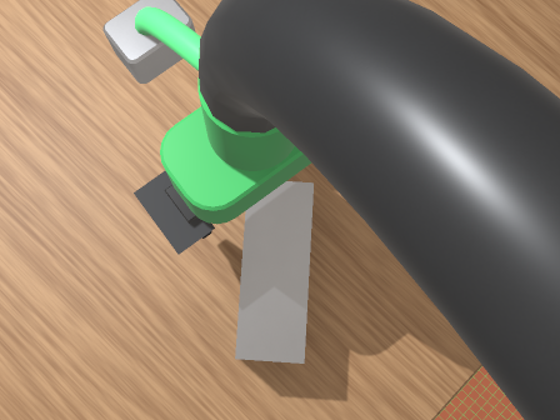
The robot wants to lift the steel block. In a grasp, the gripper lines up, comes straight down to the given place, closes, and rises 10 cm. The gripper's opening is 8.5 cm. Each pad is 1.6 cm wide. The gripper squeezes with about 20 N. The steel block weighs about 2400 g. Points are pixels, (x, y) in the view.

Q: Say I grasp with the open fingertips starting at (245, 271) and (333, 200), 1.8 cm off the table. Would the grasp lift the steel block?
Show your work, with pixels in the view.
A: Way in: a finger hits the steel block at (243, 282).
Answer: No.
